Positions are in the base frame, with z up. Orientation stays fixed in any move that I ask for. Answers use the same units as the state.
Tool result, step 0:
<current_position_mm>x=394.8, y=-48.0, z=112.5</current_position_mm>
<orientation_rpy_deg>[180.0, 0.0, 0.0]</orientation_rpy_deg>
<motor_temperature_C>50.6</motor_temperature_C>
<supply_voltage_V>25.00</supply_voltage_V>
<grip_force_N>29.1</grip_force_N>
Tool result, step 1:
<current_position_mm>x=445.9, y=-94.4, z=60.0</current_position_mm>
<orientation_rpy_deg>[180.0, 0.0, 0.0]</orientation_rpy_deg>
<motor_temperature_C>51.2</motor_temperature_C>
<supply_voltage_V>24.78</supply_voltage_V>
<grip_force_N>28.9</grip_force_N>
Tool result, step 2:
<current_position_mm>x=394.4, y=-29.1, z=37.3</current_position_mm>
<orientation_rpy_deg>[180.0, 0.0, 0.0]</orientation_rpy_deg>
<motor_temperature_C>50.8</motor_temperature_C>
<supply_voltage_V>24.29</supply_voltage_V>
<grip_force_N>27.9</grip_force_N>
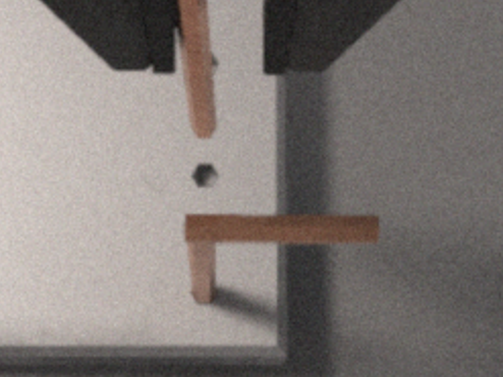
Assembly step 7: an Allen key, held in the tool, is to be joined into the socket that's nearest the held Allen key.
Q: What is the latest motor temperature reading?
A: 50.8 C
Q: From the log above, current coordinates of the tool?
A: x=394.4, y=-29.1, z=37.3
